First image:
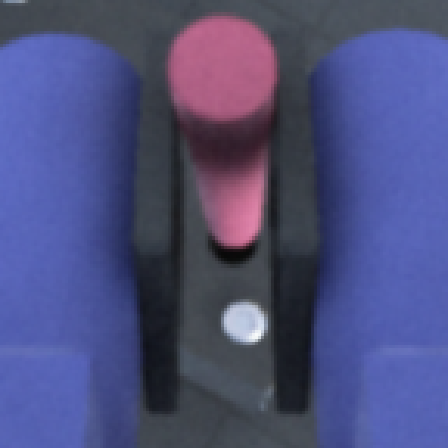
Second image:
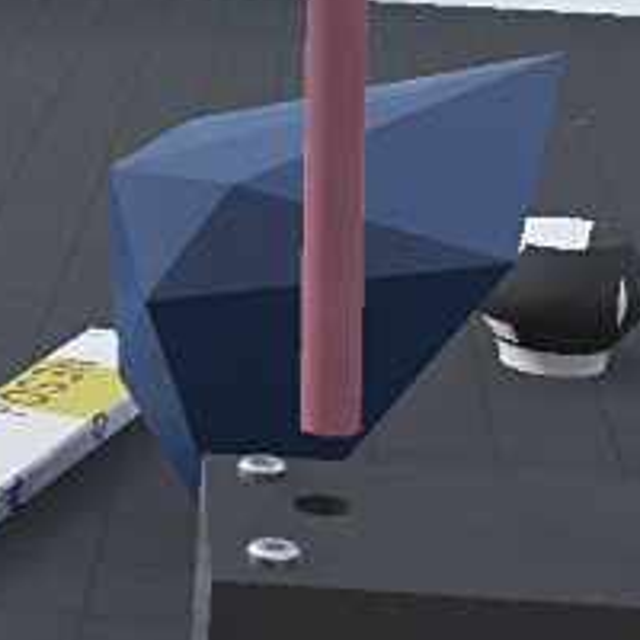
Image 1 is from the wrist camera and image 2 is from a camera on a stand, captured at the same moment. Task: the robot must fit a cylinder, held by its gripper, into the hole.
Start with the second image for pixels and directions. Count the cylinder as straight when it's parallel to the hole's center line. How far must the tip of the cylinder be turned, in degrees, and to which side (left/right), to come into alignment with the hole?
3 degrees, left

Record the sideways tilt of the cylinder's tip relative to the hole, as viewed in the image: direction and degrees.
Right, 3°

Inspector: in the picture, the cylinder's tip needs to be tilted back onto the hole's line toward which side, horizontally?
Left

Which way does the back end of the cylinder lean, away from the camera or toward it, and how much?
Away from the camera, 6 degrees.
